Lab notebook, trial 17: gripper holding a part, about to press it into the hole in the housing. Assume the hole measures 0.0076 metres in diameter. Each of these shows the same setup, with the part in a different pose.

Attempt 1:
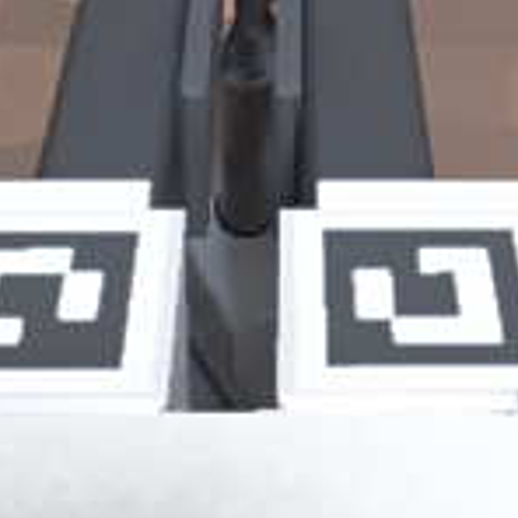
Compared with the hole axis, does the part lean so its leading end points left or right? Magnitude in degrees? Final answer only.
0°

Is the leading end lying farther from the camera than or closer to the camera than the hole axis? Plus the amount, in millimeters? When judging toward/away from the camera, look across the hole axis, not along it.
1 mm closer

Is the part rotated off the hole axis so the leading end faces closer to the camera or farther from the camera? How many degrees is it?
0°

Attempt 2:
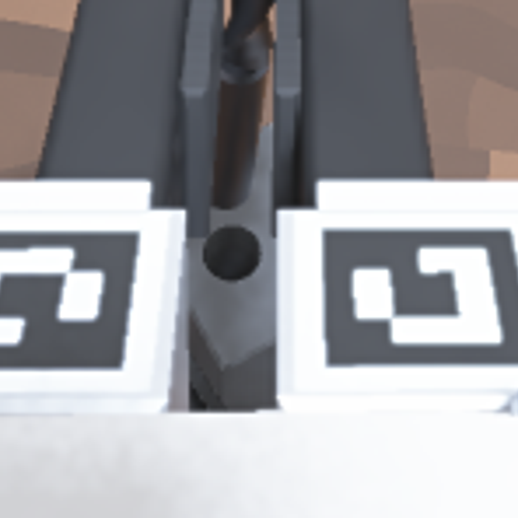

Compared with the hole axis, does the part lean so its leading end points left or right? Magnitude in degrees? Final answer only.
2° left

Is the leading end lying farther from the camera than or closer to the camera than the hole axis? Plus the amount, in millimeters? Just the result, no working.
1 mm closer

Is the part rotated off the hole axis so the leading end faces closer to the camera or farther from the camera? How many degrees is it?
2° farther

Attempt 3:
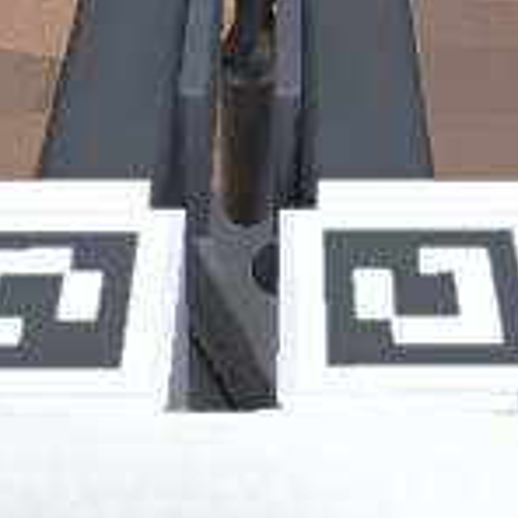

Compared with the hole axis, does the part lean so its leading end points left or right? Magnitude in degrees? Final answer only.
1° left

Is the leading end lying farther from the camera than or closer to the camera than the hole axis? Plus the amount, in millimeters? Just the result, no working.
1 mm closer

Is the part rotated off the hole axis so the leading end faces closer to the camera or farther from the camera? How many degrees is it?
3° farther

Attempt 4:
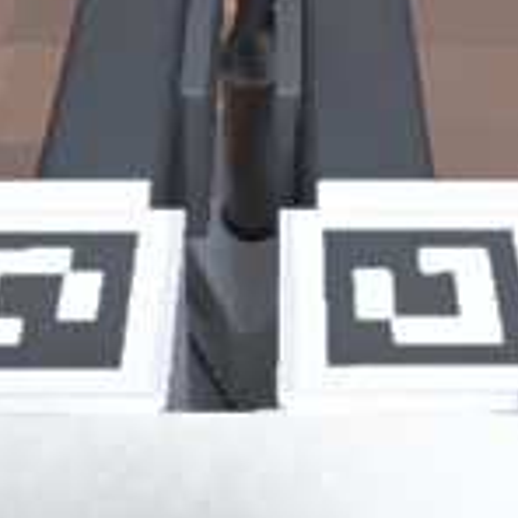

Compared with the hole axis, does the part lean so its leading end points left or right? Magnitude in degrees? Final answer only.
0°

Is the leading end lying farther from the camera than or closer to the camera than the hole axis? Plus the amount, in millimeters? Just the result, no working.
0 mm

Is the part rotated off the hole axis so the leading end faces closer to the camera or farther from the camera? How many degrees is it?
0°

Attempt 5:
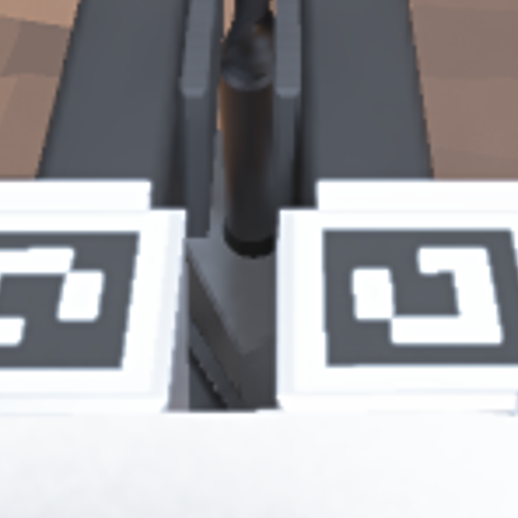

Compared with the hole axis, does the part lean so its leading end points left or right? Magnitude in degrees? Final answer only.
0°

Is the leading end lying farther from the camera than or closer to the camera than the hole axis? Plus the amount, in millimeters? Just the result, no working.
0 mm

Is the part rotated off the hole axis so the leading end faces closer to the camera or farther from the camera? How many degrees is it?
0°

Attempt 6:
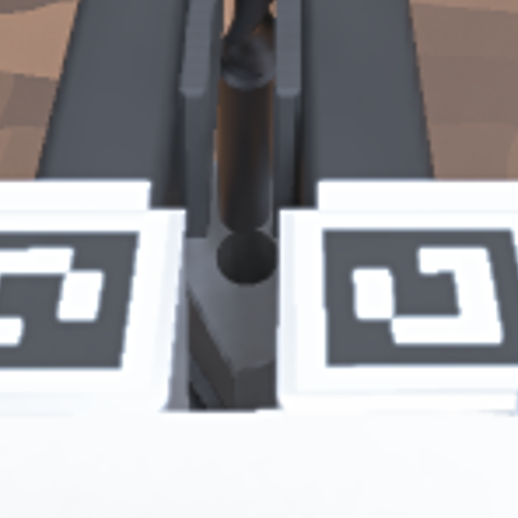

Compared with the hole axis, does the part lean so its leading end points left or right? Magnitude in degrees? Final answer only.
1° left

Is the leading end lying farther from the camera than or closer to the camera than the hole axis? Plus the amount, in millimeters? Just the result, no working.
0 mm

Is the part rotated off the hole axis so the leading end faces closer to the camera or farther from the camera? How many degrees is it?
4° farther

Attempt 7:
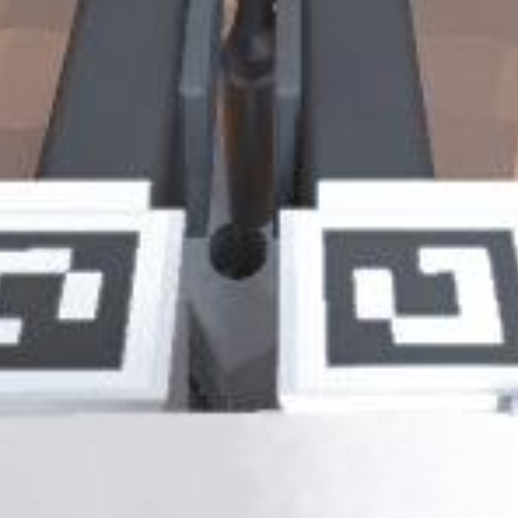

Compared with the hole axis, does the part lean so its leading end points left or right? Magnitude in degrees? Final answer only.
0°

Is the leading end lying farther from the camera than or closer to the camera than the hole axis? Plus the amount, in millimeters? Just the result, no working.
0 mm

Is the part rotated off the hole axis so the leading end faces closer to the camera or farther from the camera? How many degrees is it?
5° closer

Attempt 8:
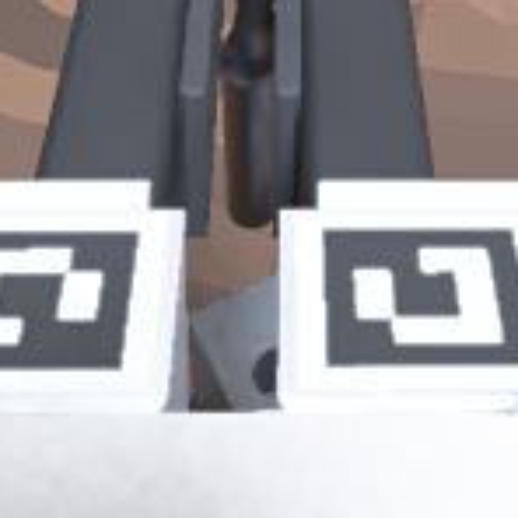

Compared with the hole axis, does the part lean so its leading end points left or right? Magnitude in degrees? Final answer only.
0°

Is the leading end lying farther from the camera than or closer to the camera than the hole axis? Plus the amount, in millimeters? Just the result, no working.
0 mm

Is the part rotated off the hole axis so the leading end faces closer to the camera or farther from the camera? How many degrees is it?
0°
